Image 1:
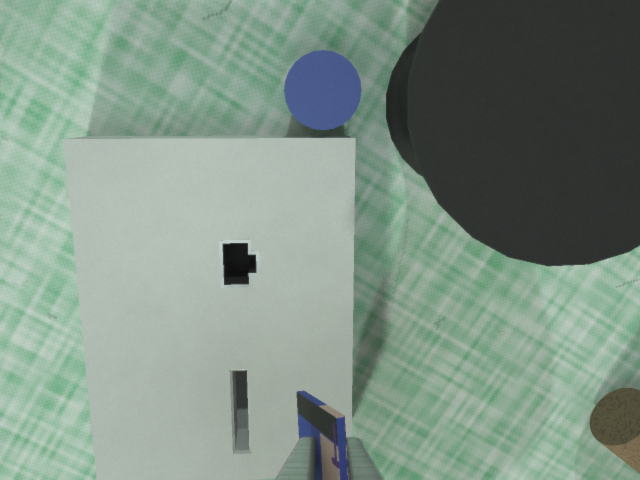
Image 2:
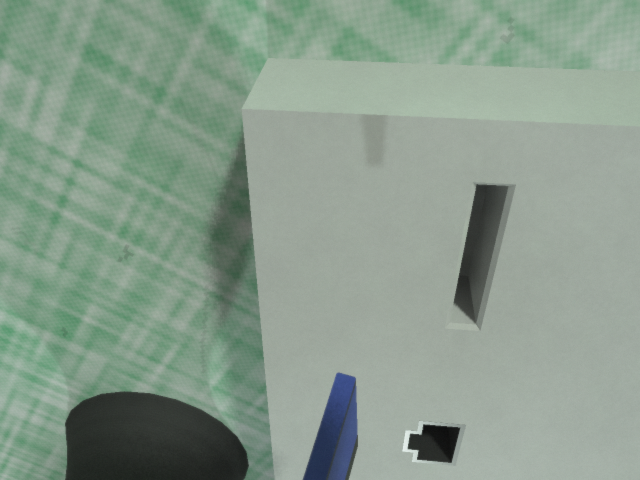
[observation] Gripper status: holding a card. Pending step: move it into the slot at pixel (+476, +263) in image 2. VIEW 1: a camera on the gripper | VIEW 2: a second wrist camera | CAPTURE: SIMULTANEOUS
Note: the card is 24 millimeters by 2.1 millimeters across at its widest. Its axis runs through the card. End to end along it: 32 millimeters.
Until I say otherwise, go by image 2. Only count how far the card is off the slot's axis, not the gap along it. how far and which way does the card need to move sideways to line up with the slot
18 mm right

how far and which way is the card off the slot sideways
18 mm left

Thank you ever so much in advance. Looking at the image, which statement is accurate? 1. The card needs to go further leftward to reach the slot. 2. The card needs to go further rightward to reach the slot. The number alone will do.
2

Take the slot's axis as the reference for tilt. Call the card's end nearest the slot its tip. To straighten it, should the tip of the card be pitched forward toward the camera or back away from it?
The tip should be pitched back away from the camera.

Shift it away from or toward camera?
Toward

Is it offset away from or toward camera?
Away

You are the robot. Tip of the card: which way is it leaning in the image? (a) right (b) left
a

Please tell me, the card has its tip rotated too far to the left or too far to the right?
Too far to the right.
